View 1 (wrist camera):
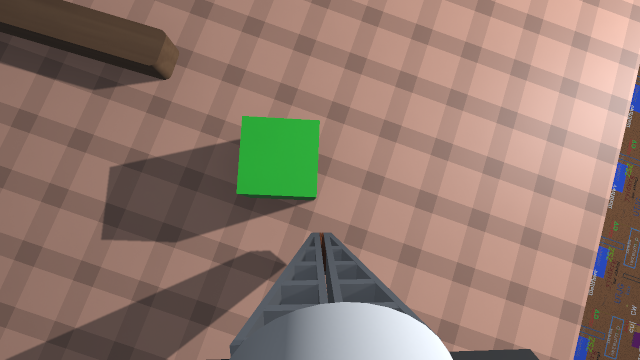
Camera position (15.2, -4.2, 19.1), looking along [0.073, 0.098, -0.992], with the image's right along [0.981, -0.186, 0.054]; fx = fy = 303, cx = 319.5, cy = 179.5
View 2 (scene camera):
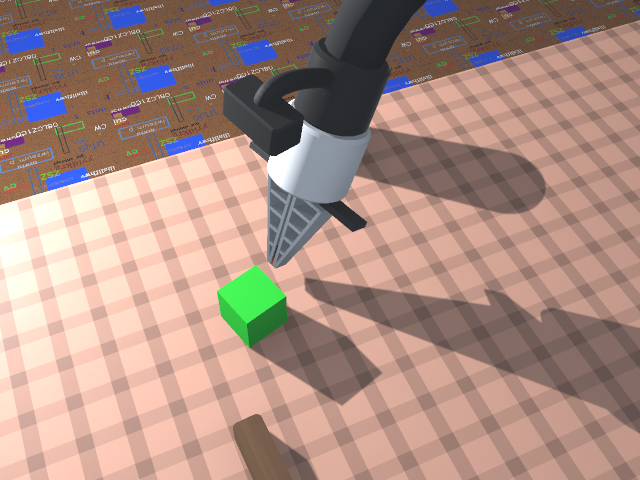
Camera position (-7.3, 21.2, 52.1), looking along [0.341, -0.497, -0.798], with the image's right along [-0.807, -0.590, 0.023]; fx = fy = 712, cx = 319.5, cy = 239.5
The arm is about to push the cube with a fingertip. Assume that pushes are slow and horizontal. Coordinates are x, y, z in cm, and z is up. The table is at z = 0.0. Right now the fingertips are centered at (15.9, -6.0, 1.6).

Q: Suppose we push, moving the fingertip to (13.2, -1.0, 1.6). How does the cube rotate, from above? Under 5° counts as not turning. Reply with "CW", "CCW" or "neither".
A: CW

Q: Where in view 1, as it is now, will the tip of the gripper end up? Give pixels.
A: (260, 164)

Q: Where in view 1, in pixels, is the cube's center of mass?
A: (281, 162)
